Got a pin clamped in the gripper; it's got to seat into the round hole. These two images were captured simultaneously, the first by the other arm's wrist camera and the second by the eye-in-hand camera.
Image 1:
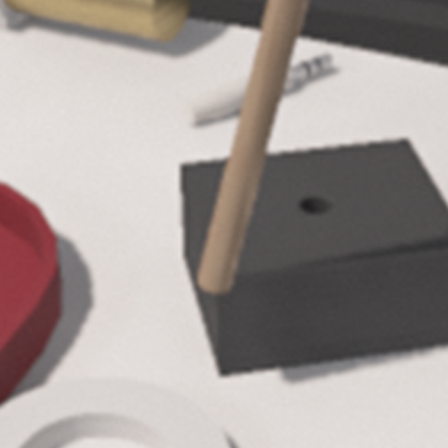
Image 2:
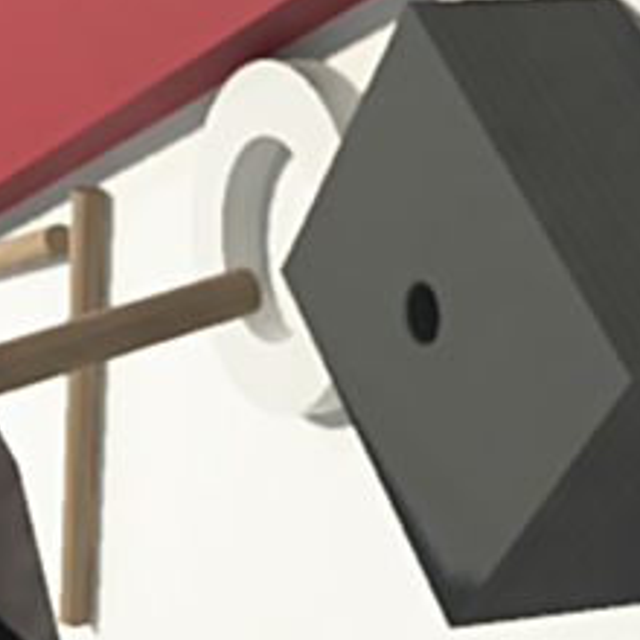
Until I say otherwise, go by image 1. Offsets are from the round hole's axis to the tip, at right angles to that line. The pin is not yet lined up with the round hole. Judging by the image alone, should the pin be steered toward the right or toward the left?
Toward the right
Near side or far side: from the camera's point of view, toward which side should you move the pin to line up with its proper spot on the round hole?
Far side
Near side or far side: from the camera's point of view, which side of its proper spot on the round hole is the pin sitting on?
Near side
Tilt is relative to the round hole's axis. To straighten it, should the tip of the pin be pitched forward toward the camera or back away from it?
The tip should be pitched back away from the camera.
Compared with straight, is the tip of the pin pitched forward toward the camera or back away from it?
The tip is pitched forward toward the camera.
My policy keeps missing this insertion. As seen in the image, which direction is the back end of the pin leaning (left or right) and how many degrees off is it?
Right, 13 degrees
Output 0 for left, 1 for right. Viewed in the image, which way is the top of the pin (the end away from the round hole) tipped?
1
